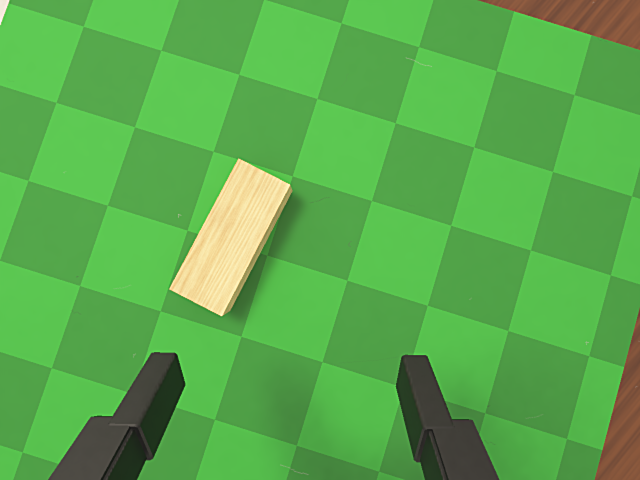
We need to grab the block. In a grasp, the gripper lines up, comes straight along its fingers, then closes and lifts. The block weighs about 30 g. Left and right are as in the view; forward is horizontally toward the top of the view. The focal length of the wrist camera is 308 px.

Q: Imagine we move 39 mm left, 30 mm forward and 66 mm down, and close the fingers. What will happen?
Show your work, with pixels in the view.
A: Open fingertips: [165, 277] and [304, 279]
Their height above the table: 9 mm
Way in: clear.
The fingers overlap it by 15 mm from their tips.
Width at the pads: 40 mm
Once gripped, the pads press on it about 5° from head-on.
Weight: about 30 g
Center of mass: [234, 237]
The pads can hold that.
Answer: It's held firmly, and lifts cleanly.

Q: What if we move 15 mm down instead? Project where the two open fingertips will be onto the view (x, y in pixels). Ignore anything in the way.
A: [197, 356] and [389, 358]

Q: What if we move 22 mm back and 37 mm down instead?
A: [213, 387] and [379, 388]

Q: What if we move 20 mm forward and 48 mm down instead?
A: [221, 299] and [374, 301]
